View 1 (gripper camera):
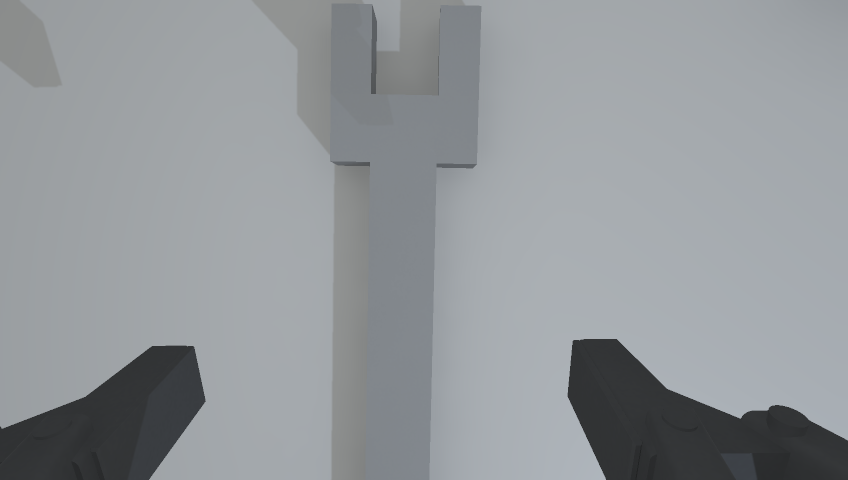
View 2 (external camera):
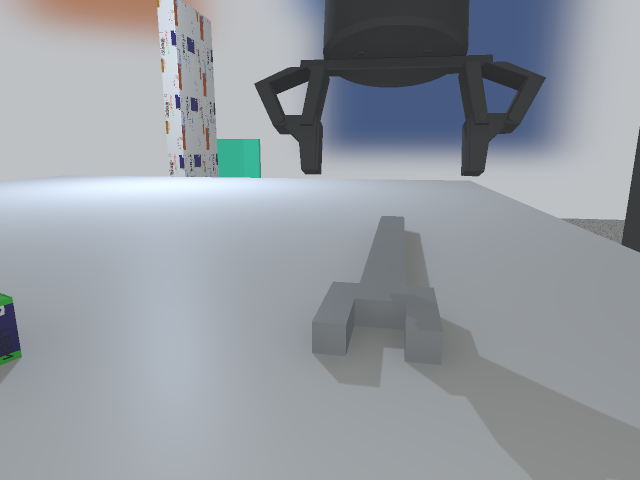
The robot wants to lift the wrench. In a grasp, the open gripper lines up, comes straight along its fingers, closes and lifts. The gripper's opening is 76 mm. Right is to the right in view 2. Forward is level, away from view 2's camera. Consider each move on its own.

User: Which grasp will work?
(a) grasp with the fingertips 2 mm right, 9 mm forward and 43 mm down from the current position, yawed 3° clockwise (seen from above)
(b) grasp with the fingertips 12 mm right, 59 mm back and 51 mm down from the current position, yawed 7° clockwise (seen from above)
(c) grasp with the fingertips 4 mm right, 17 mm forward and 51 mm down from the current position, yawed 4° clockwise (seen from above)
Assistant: (c)

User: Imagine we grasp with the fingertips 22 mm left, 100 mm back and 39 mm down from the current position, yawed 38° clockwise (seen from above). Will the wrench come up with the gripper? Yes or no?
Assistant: No

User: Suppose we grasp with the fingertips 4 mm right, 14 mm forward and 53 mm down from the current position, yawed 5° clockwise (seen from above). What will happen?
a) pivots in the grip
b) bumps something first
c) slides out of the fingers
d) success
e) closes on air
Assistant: d

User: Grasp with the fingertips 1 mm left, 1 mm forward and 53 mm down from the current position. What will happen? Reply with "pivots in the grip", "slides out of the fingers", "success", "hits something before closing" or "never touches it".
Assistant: success

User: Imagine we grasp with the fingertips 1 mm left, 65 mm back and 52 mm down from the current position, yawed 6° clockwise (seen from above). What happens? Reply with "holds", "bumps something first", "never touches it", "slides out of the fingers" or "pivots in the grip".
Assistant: pivots in the grip

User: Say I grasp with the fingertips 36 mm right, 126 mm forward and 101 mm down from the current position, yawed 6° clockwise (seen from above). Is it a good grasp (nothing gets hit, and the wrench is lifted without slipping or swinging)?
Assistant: No.

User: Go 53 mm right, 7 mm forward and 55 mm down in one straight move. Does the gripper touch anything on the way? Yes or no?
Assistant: Yes

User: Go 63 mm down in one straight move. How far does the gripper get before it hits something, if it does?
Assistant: About 58 mm
